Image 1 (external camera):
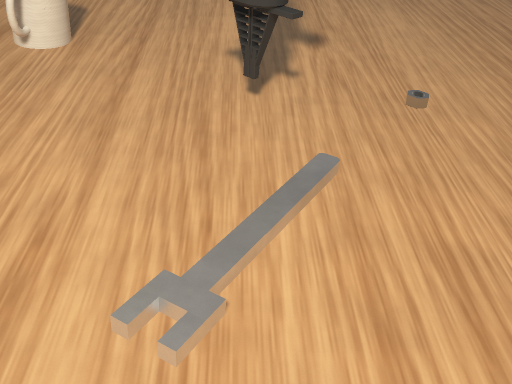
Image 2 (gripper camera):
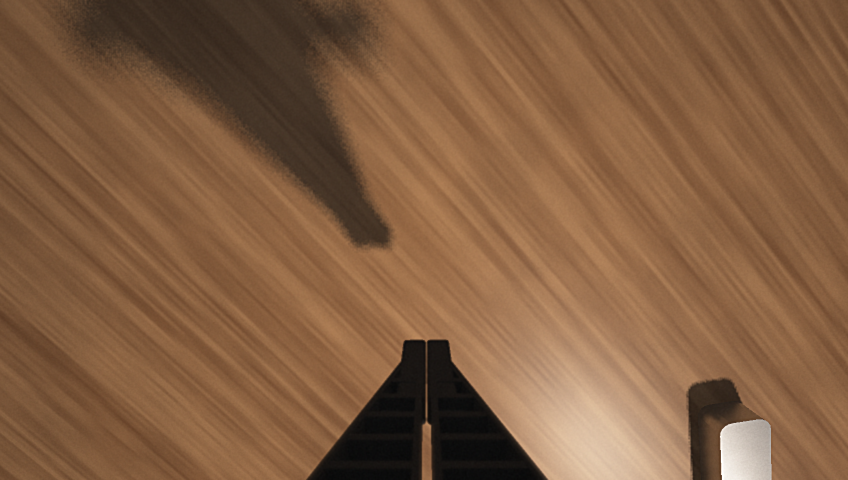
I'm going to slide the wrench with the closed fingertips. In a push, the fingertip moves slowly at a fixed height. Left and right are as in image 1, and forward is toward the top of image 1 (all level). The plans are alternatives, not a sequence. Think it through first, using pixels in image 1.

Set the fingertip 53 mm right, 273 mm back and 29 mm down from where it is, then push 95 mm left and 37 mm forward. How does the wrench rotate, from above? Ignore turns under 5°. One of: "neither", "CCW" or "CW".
Center of mass: [249, 238]
Path: [314, 248] to [194, 213]
Looking along the push, its line passes 8 mm right of the center of mass.
Pushing on the right turns it counterclockwise.
Answer: CCW

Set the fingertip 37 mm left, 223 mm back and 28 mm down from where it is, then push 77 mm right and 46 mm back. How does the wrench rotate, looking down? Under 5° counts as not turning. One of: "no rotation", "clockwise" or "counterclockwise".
Center of mass: [249, 238]
Path: [201, 204] to [297, 243]
Looking along the push, its line passes 13 mm left of the center of mass.
Pushing on the left turns it clockwise.
Answer: clockwise

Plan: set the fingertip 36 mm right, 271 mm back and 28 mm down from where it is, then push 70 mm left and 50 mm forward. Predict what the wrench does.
Center of mass: [249, 238]
Path: [292, 245] to [205, 203]
Looking along the push, its line passes 12 mm right of the center of mass.
Pushing on the right turns it counterclockwise.
Answer: It slides, and turns counterclockwise by about 30° (seen from above).
